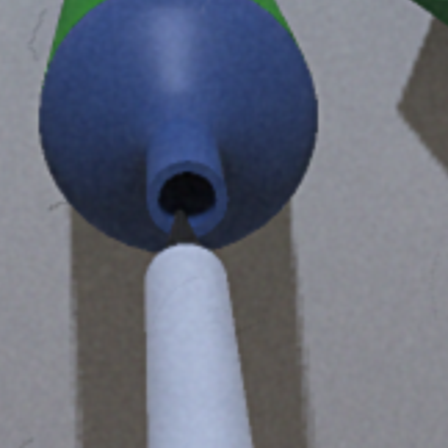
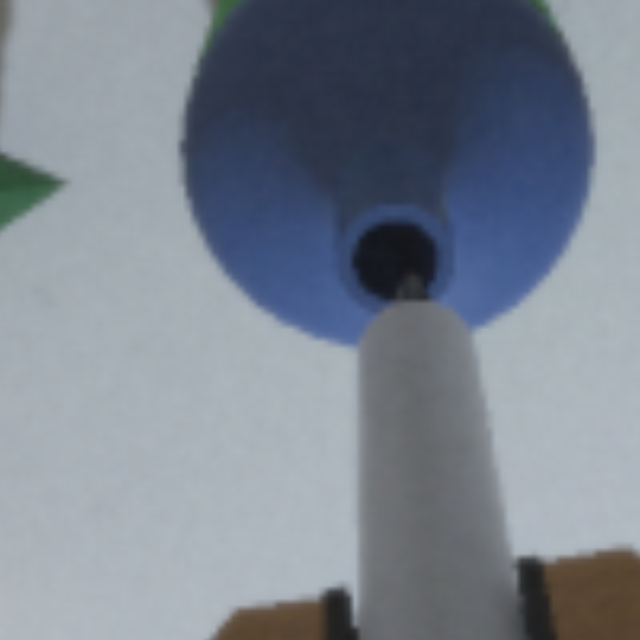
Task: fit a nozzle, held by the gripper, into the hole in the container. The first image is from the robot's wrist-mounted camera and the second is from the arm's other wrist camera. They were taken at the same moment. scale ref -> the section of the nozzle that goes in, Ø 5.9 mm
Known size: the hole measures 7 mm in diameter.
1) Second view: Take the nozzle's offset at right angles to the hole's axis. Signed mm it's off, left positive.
-1.0 mm
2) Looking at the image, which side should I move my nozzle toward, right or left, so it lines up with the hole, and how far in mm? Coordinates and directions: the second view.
Left, 1.0 mm
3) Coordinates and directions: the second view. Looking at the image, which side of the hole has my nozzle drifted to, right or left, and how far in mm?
Right, 1.0 mm
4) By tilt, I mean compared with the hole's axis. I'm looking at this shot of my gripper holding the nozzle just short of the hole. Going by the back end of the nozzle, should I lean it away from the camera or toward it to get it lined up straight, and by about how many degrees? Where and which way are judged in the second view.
Away from the camera, 1.6°
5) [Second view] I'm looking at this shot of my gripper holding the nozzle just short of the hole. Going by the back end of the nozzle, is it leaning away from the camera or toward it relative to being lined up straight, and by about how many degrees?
Toward the camera, 1.6°
